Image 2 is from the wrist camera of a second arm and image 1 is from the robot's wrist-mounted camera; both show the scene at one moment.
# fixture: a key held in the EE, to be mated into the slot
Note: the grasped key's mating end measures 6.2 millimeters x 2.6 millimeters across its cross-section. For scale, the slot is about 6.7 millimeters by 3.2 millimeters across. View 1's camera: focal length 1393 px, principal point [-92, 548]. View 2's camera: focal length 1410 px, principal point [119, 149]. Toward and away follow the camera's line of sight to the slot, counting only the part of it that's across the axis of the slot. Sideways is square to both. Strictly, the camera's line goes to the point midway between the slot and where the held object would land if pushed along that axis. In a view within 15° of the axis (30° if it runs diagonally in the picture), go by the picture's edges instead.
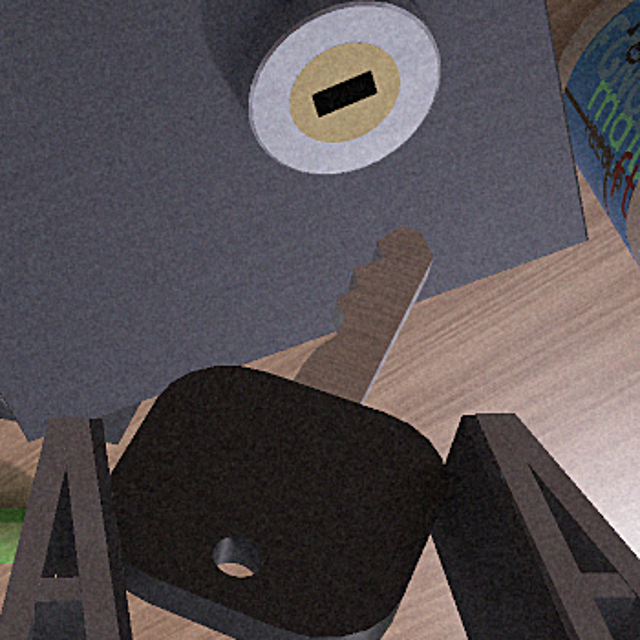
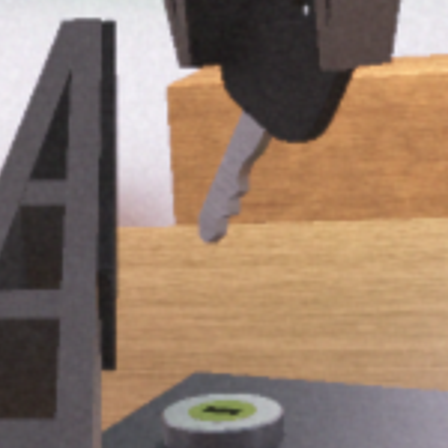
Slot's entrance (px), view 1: [344, 93]
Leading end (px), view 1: [407, 239]
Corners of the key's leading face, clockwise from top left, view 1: [401, 226], [420, 231], [414, 252], [395, 246]
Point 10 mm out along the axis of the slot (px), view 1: [364, 140]
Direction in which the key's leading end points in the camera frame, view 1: [0.49, -0.71, 0.51]
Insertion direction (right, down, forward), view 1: [0.00, -0.72, 0.69]
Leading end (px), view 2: [208, 240]
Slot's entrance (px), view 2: [222, 410]
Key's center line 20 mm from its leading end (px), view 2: [250, 141]
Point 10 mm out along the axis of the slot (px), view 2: [218, 355]
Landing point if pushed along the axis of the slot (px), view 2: [218, 413]
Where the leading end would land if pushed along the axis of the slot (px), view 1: [341, 83]
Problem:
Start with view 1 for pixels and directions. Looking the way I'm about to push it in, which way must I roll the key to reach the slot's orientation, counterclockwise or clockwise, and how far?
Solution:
Counterclockwise, 26°.
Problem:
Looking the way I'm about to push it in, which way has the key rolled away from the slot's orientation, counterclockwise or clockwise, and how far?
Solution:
Clockwise, 26°.
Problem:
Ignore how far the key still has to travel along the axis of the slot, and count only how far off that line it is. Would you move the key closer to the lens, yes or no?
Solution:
No
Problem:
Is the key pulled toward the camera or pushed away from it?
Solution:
pulled
